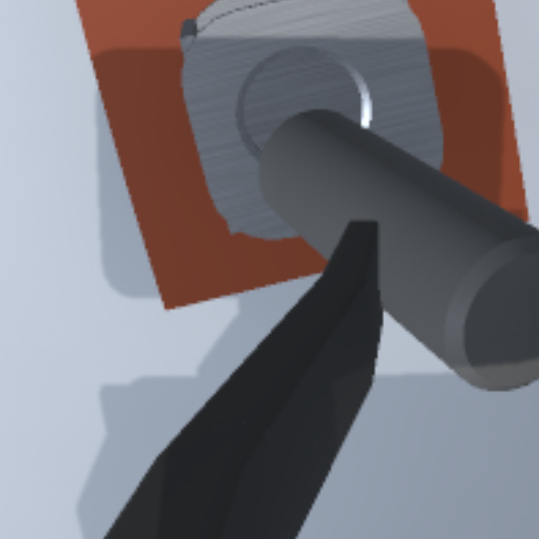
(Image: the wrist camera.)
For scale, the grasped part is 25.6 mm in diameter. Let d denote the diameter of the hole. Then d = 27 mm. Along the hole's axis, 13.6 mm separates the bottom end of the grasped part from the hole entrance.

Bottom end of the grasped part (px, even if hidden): (310, 165)
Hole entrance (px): (303, 112)
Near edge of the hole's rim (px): (289, 55)
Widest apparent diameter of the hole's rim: 120 px
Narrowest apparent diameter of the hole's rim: 114 px
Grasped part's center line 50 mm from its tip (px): (417, 242)
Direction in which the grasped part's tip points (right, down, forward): [-0.50, -0.31, 0.81]
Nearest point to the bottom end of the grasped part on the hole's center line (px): (308, 130)
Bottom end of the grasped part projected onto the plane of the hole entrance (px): (306, 146)
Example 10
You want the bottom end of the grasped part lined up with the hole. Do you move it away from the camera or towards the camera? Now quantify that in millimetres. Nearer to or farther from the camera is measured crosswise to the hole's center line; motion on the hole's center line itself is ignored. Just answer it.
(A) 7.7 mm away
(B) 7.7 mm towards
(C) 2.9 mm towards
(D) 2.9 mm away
B
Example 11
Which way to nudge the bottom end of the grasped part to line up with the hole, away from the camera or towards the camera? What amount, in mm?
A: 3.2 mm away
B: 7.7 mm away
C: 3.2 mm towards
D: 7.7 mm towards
D
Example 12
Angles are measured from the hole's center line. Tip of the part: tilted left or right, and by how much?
Left by 17°
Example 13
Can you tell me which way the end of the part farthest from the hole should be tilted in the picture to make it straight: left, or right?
Left
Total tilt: 17 degrees
